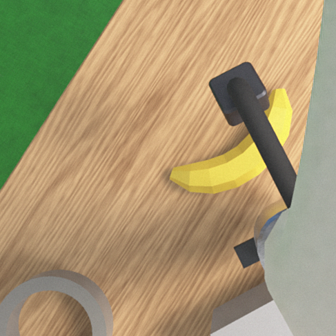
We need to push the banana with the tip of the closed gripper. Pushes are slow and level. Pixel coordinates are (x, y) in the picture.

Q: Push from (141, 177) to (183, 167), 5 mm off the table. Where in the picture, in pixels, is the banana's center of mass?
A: (242, 153)

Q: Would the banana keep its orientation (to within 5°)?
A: Yes.
